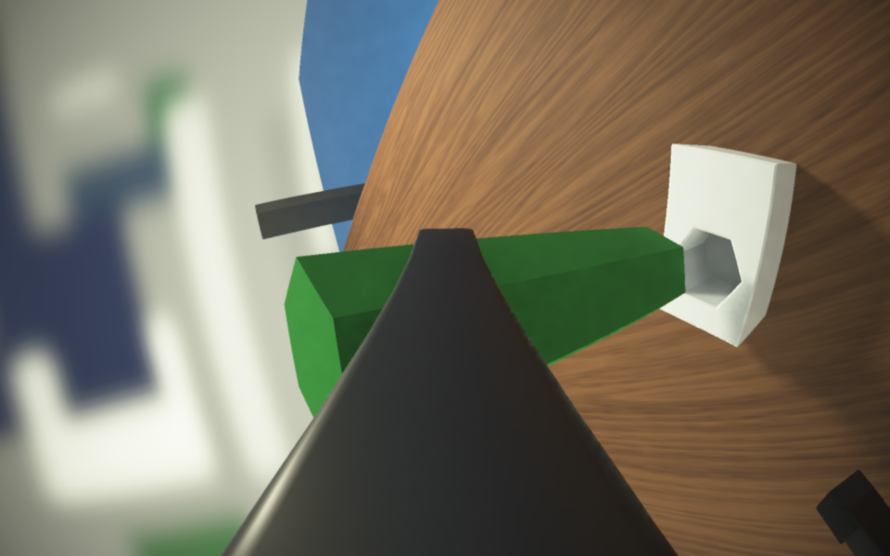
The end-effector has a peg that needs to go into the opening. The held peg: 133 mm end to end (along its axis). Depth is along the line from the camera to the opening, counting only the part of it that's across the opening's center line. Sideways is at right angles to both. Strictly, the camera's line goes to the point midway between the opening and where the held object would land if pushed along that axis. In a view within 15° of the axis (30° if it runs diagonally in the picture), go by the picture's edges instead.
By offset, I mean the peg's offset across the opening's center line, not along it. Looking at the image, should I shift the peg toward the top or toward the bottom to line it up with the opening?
Shift it toward the bottom of the image.
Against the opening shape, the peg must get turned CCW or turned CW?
CCW
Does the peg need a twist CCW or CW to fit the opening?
It needs a 12° twist CCW.
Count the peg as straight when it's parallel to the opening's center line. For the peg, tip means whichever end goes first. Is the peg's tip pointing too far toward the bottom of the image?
Yes
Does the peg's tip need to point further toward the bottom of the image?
No
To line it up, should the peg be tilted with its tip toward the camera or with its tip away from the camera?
Tilt it 12° with its tip toward the camera.
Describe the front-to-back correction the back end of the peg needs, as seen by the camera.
Leaning away from the camera
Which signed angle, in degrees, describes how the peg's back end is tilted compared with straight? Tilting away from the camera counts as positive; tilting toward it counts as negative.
-12°
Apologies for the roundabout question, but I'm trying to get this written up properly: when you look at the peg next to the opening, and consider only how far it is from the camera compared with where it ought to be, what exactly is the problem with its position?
It's too far from the camera
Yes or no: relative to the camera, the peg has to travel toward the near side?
Yes
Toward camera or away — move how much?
9.1 mm toward the camera.
